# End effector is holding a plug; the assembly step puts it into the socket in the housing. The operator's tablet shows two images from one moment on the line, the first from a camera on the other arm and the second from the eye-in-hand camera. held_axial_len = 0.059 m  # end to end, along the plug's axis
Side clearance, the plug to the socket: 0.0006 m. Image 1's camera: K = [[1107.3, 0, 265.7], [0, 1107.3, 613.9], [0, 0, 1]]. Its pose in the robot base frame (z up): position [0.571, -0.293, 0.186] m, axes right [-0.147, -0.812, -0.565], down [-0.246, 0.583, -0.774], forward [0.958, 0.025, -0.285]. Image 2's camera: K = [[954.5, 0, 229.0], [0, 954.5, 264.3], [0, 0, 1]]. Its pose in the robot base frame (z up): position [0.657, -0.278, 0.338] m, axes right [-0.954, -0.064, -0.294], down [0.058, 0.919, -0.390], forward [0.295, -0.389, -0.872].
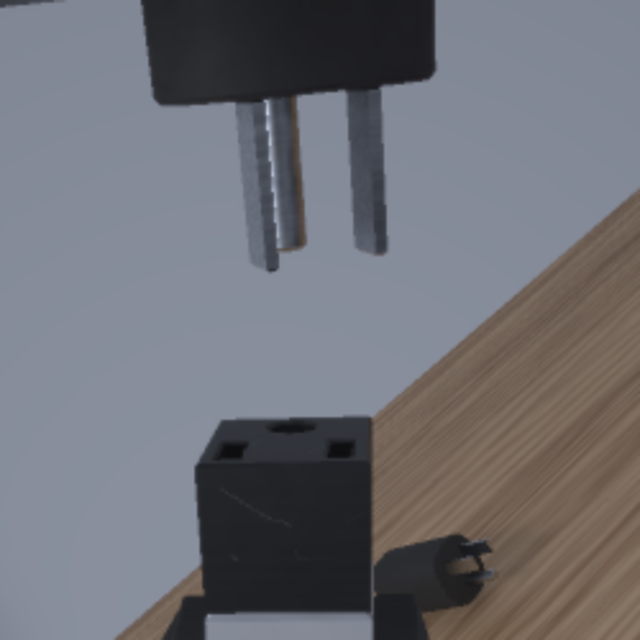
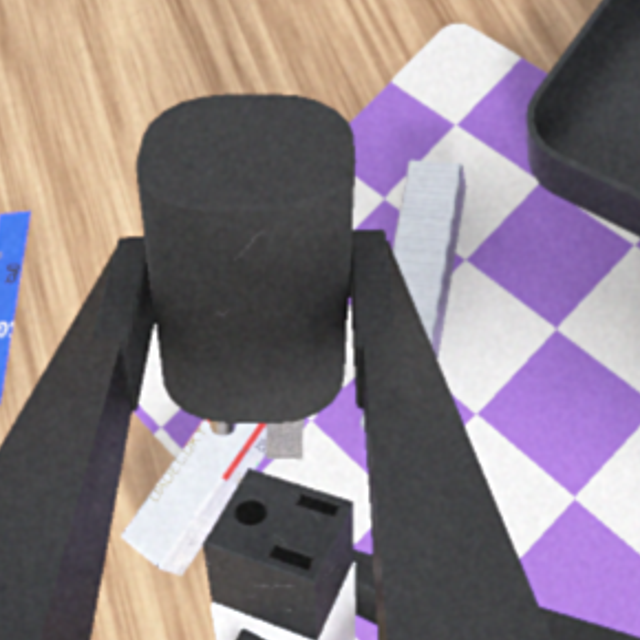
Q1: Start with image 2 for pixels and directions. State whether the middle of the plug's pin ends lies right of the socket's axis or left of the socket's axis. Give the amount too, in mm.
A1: left, 2.7 mm
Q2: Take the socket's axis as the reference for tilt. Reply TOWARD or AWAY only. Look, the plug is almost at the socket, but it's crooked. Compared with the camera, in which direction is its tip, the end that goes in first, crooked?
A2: AWAY
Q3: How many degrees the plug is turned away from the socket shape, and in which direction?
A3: 22.5° counterclockwise
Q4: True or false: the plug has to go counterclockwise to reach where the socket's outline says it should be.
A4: False.
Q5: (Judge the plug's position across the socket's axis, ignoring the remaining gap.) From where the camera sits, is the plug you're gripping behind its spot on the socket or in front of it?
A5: Behind
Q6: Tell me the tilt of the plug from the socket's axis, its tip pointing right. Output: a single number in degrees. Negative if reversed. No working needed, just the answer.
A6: -2.0
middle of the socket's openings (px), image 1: (288, 438)
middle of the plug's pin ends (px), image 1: (303, 255)
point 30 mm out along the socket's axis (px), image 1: (278, 170)
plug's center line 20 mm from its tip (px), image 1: (289, 64)
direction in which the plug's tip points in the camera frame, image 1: [0.09, 0.89, 0.44]
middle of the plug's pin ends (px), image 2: (256, 428)
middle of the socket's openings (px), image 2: (279, 520)
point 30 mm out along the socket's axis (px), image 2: (270, 403)
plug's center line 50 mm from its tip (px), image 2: (247, 196)
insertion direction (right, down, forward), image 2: [0.08, 0.81, 0.59]
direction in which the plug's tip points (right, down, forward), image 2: [0.04, 0.77, 0.64]
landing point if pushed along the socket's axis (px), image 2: (263, 505)
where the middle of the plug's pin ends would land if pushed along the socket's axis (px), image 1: (309, 429)
